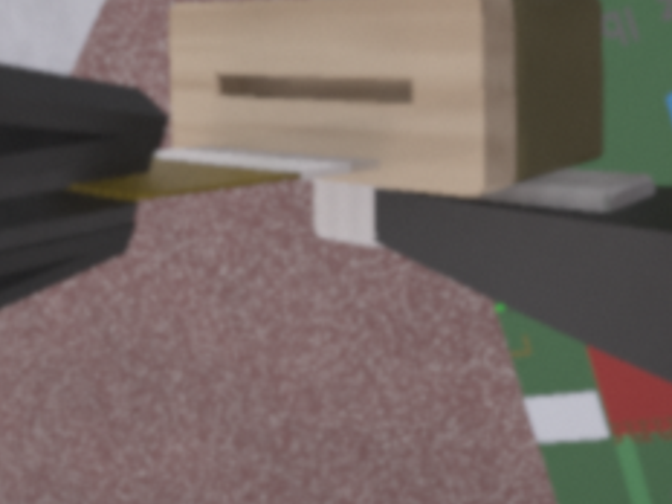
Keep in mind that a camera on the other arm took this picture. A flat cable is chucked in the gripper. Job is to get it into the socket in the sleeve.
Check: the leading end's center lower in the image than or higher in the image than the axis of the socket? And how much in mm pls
Lower, 6.0 mm
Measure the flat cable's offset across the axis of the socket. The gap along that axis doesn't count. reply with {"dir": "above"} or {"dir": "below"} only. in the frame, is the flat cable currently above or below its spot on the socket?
{"dir": "below"}
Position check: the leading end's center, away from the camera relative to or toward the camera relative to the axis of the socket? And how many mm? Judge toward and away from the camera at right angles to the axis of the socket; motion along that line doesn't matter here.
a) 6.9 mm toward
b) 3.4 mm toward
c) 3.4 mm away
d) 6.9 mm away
c
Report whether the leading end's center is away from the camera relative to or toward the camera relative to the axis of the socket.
Away
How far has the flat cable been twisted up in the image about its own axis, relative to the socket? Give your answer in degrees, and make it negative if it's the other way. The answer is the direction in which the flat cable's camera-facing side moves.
1
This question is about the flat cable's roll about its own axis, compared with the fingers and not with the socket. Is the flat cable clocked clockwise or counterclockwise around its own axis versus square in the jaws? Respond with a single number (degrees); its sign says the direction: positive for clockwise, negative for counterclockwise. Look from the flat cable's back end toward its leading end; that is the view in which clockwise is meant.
-31
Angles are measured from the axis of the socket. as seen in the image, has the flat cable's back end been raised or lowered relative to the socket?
it's been raised.
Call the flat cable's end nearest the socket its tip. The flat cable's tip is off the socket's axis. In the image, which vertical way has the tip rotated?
Down
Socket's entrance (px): [305, 88]
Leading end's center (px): [285, 156]
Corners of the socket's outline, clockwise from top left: [217, 74], [409, 79], [410, 105], [217, 96]
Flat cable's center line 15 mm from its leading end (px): [161, 171]
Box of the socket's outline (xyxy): [217, 74, 410, 105]
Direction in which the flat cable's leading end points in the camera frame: [0.62, 0.03, 0.78]
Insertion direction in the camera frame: [0.62, 0.00, 0.79]
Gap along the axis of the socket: 0.2 mm
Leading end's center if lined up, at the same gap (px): [303, 89]
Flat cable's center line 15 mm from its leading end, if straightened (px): [162, 176]
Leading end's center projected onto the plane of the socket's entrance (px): [287, 156]
